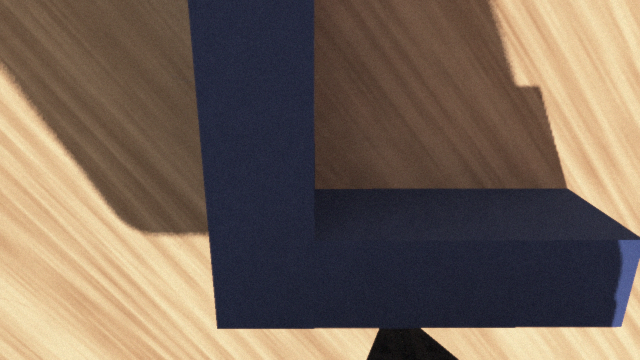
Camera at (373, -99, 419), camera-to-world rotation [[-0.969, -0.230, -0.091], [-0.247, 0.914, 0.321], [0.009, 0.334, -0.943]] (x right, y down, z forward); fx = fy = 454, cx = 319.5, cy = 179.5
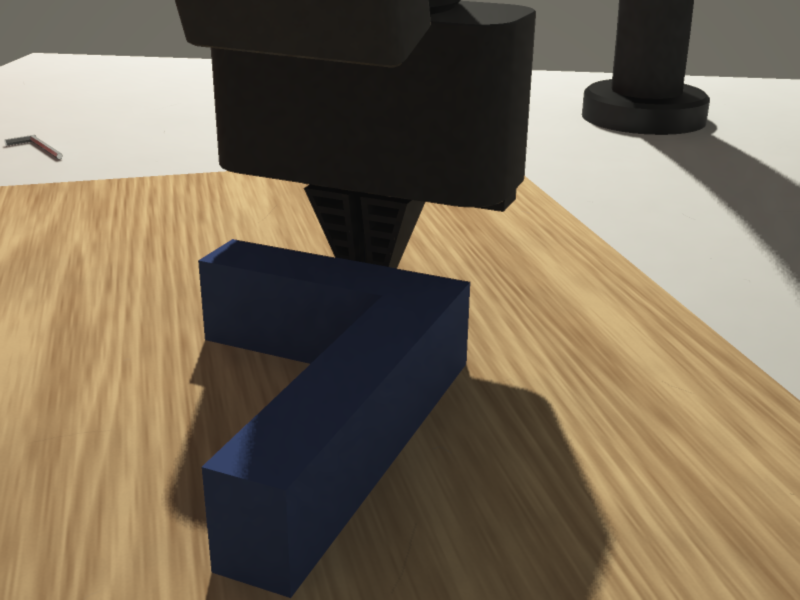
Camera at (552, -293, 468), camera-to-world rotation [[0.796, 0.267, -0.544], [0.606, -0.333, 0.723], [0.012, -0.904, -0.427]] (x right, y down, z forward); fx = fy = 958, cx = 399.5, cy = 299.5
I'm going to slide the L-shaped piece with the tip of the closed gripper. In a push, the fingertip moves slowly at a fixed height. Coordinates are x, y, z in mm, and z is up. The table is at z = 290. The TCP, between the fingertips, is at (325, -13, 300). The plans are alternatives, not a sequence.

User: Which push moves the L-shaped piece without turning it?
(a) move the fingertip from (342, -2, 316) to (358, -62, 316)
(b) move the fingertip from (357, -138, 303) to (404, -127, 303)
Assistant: (a)
